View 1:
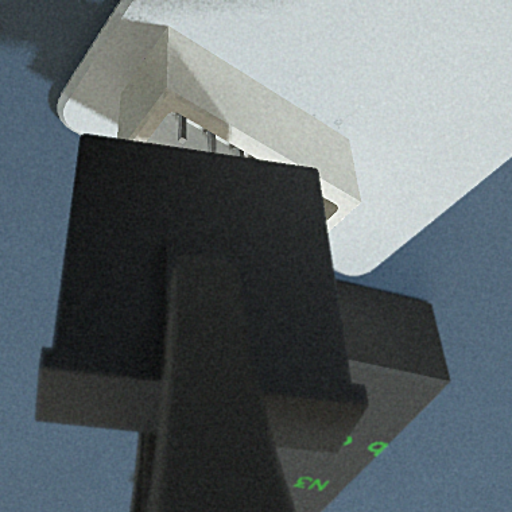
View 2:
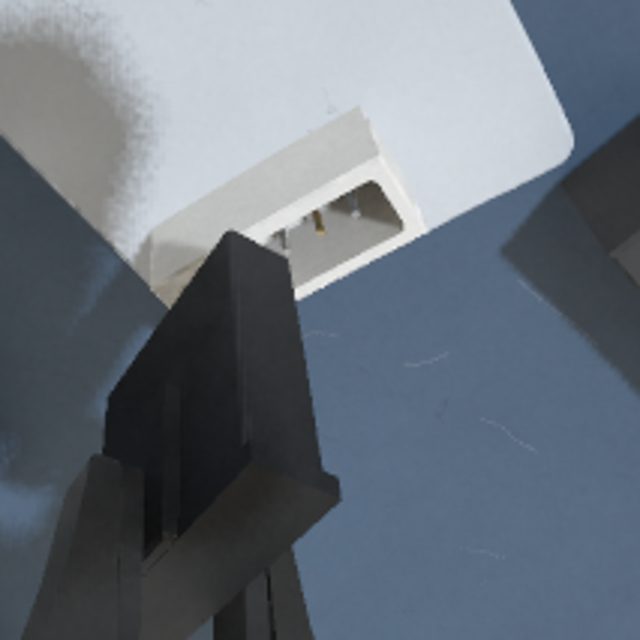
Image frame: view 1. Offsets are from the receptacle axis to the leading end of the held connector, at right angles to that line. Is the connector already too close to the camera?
Yes
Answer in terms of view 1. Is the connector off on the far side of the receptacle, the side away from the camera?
No
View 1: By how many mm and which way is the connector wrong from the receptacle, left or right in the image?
4.9 mm left
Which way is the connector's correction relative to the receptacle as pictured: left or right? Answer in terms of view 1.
Right
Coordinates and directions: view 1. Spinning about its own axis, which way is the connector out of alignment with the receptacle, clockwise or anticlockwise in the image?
It's out anticlockwise.
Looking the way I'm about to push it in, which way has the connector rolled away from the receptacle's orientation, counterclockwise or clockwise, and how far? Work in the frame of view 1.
Counterclockwise, 24°.
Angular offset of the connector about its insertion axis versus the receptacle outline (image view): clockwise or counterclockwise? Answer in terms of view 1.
counterclockwise
